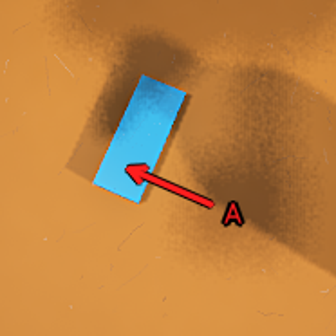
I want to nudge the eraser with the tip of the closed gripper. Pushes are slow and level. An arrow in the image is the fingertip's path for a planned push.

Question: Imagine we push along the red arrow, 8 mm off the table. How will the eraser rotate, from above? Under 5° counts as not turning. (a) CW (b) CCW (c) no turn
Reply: a
